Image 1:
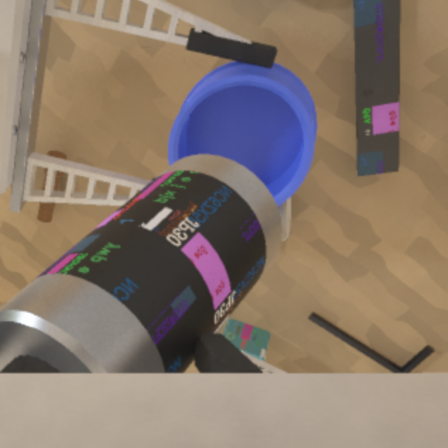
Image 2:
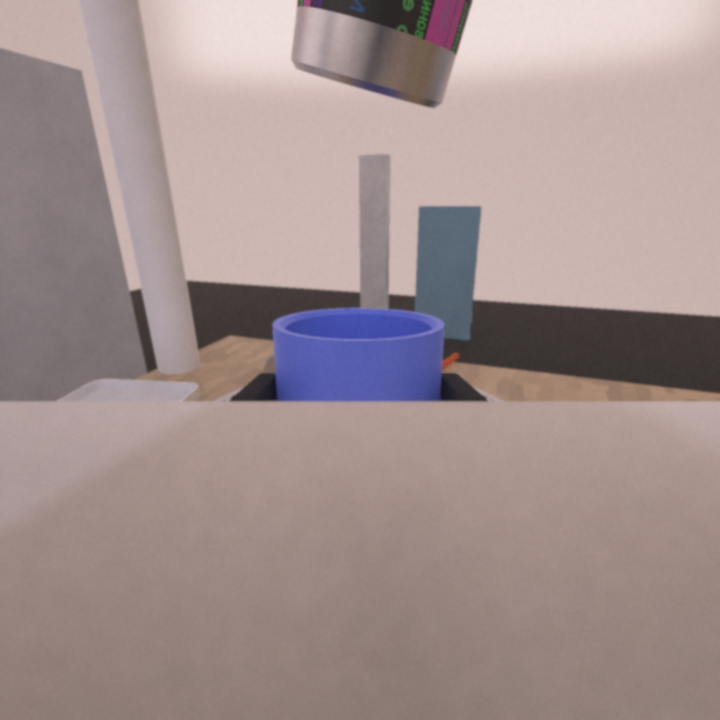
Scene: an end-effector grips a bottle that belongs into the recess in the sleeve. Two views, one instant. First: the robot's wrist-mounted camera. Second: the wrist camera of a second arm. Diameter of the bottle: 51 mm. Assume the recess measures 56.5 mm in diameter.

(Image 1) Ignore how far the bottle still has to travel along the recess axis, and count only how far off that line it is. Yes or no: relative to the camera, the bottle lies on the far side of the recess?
Yes
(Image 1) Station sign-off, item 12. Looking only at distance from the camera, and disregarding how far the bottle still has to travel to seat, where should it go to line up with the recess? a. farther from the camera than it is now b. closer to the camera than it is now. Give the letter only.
b
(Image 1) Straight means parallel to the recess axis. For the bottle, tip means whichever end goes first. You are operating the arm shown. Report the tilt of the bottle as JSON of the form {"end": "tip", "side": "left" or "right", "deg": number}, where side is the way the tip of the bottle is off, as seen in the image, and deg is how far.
{"end": "tip", "side": "right", "deg": 17}
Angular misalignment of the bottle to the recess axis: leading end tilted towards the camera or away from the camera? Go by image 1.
Towards
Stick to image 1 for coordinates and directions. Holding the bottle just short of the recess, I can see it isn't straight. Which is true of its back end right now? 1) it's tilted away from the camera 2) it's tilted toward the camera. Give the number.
1
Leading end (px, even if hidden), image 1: (215, 219)
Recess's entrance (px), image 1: (238, 151)
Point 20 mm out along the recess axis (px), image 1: (234, 164)
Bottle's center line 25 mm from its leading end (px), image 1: (181, 254)
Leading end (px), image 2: (366, 88)
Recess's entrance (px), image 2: (358, 321)
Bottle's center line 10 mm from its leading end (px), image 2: (374, 52)
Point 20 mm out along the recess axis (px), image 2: (358, 268)
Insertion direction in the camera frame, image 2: [0.00, 0.96, 0.30]
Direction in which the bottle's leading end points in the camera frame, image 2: [-0.23, 0.80, 0.55]
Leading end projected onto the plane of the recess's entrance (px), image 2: (365, 321)
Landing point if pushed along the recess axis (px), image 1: (235, 156)
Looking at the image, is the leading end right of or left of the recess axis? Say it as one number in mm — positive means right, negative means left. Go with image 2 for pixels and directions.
2.7
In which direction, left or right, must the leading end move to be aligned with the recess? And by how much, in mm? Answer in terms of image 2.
2.7 mm left
